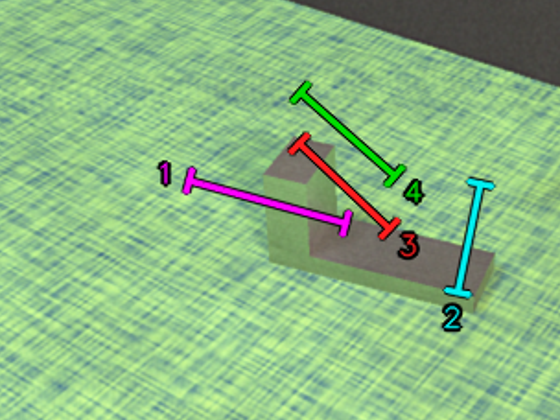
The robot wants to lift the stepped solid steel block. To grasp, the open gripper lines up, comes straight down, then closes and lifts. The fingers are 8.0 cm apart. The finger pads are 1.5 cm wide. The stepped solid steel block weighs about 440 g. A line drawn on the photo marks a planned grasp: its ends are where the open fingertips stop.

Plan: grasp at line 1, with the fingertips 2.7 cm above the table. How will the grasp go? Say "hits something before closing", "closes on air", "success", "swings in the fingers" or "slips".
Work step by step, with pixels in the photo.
Open fingertips: (189, 180) and (345, 223)
Way in: clear.
The fingers overlap it by 2.2 cm from their tips.
Width at the pads: 2.0 cm
Once gripped, the pads press on it head-on.
Weight: about 440 g
Center of mass: (344, 229), 2.2 cm horizontally from the middle of where it's gripped
The pads can hold that.
Answer: success
